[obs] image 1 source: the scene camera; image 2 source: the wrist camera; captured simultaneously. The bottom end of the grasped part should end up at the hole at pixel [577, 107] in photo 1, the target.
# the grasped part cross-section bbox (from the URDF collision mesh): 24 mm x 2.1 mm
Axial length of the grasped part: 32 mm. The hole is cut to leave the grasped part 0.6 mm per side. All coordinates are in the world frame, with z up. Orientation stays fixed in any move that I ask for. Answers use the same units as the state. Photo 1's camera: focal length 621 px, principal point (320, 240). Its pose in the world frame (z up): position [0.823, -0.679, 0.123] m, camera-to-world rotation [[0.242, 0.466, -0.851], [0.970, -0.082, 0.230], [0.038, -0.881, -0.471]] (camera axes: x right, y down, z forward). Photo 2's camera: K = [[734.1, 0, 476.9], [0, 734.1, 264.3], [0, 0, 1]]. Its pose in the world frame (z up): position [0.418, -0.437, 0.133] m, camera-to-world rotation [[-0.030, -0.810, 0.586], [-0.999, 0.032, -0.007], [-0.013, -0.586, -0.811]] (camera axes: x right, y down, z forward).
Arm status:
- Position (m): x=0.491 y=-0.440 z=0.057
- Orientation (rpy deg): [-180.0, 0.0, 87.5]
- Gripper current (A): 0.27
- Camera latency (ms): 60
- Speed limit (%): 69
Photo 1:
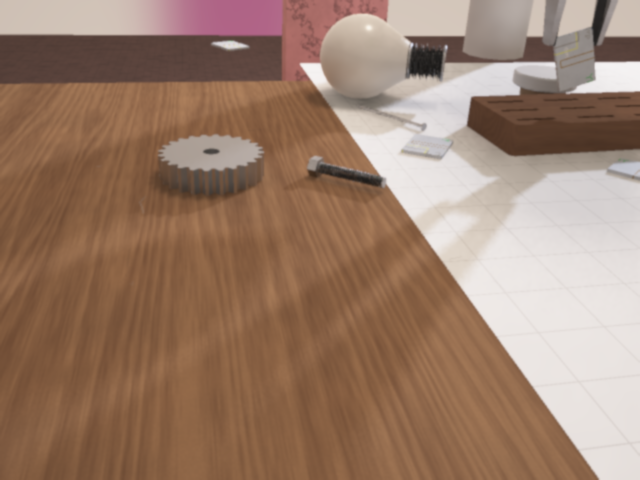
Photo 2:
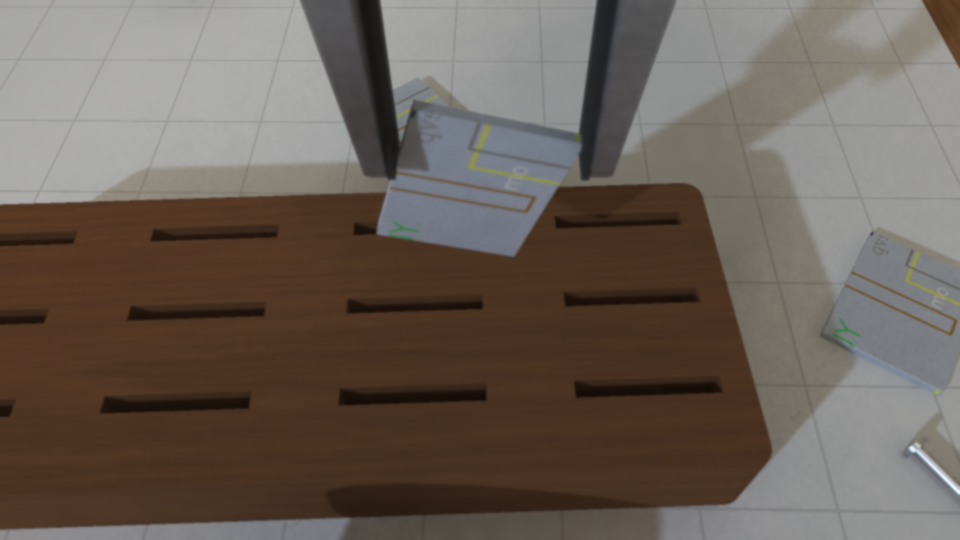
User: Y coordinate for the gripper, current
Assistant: -0.440
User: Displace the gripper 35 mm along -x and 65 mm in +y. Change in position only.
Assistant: x=-0.035 y=0.065 z=0.000
